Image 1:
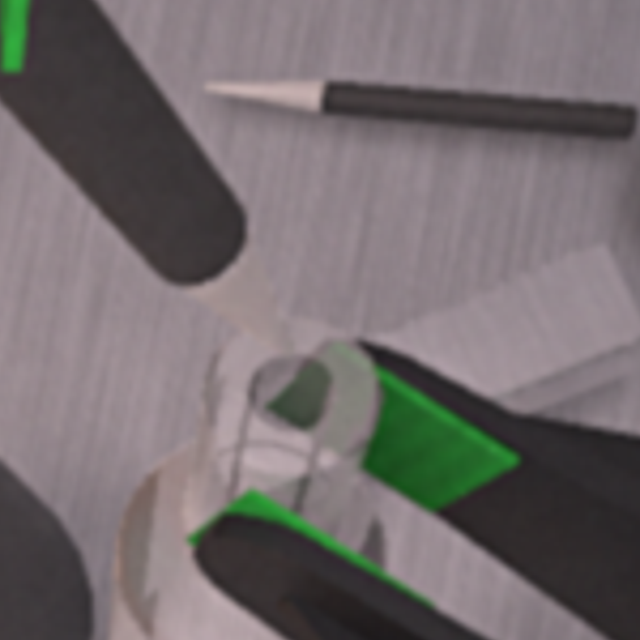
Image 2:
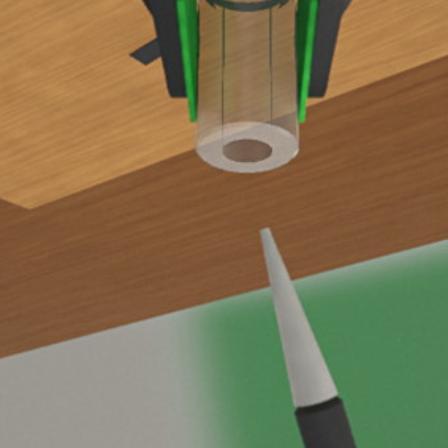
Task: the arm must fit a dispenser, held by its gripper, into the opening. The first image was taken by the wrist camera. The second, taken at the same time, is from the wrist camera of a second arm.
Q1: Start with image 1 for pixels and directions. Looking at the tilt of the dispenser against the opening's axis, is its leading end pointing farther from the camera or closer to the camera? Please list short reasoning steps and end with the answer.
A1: Leading end at [287, 349]
30 mm back along its center line: [160, 191]
If it were straight, that would be at [349, 92]
The difference has a component of 110.4 px closer to the camera
At about 16.4 px/mm, that's 110.4 / 16.4 = 6.7 mm
Its rear end leans asin(6.7 / 30) = 13° that way, so its leading end points farther from the camera
=> farther
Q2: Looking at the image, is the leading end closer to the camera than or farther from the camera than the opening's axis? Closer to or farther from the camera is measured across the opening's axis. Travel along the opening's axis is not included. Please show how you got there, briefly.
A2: Image 1: leading end at [287, 349], opening at [292, 392]
Image 2: leading end at [264, 229], opening at [247, 151]
Let g be the gap along the axis, d the offset away from image 1's camera, and s the offset to the right in image 1
s ≈ -1.1 mm
In image 1 it looks 2.8 mm out along the axis: 0.44 g + 0.9 d + 0.01 s = 2.8
In image 2 it looks 9.3 mm out along the axis: 0.89 g + 0.12 d - 0.44 s = 9.3
Solving: g = 10.2 mm, d = -1.8 mm
=> closer
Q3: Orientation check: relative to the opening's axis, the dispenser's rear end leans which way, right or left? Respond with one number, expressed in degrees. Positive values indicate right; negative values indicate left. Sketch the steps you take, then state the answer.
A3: Leading end at [287, 349]
30 mm back along its center line: [160, 191]
If it were straight, that would be at [349, 92]
The difference has a component of 160.3 px left
At about 18.48 px/mm, that's 160.3 / 18.48 = 8.7 mm
Its rear end leans asin(8.7 / 30) = 17° that way, so its leading end points right
=> -17
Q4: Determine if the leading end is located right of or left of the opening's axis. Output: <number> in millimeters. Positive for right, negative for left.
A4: -1.1
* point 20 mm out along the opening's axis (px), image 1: [328, 255]
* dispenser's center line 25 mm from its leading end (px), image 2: [322, 421]
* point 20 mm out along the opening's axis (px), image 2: [247, 306]
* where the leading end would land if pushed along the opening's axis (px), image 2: [263, 153]
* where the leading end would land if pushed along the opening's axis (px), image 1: [271, 412]
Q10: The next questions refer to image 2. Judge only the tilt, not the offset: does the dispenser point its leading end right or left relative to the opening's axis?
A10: left
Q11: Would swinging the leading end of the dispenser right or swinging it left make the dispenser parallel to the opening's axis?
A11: right
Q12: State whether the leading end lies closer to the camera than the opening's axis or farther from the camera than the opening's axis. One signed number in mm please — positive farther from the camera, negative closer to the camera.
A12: 0.6
